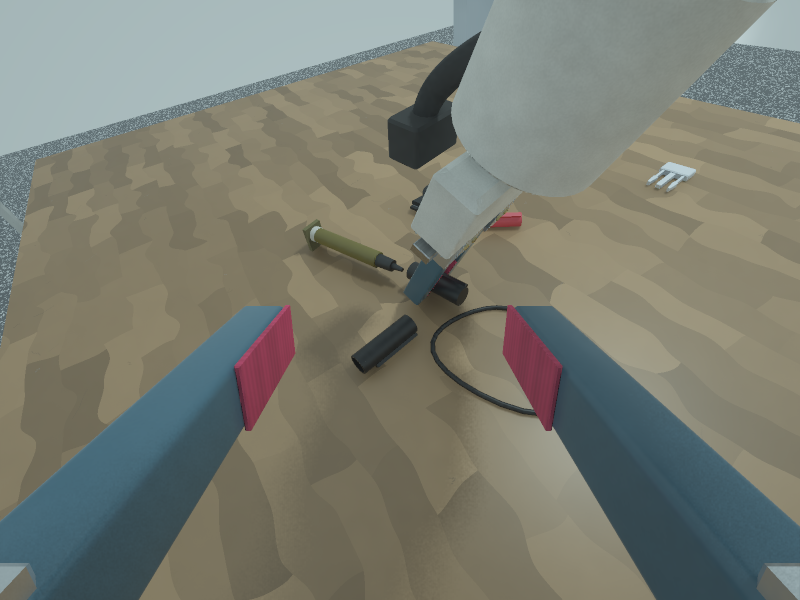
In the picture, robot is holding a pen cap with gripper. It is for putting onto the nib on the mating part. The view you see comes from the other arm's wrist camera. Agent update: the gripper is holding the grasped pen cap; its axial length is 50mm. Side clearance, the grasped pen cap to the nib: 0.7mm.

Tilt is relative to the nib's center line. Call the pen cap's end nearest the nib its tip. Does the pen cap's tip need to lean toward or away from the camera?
It needs to lean toward the camera.
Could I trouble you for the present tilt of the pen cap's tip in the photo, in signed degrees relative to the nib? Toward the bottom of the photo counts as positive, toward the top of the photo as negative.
-5°
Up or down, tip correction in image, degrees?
Down 5°
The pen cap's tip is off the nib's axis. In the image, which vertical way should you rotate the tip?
Down
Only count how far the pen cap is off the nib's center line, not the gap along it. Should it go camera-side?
Yes.
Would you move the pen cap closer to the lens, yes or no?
Yes
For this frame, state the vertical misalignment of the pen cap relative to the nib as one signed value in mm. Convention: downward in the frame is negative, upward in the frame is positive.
+2.8 mm
